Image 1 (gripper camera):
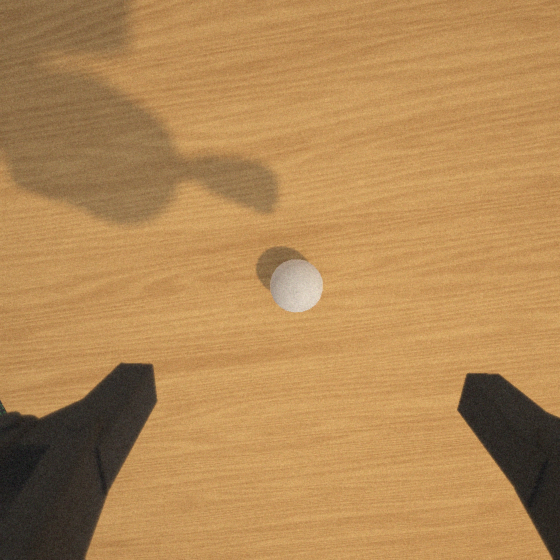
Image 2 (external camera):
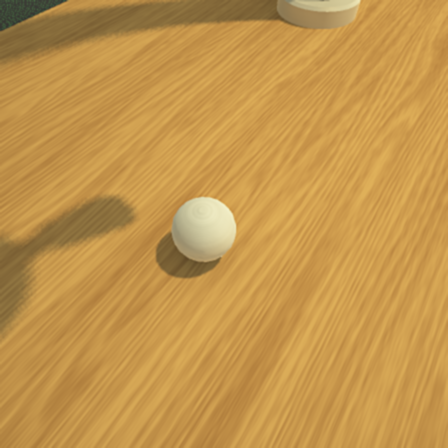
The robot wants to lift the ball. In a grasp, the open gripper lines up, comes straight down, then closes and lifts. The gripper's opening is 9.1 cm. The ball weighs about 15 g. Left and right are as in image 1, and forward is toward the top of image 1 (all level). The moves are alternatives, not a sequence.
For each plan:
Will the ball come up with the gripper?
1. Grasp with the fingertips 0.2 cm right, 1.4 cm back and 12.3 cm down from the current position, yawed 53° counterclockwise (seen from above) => Yes.
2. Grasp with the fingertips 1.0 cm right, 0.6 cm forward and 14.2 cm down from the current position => No.
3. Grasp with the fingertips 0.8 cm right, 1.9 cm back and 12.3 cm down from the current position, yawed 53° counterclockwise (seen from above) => Yes.
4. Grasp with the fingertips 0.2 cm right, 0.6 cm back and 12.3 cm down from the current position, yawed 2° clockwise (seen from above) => Yes.
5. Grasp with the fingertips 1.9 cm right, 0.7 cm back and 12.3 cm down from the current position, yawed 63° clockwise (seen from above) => No.
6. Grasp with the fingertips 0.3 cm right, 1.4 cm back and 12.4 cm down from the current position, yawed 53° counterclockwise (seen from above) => Yes.
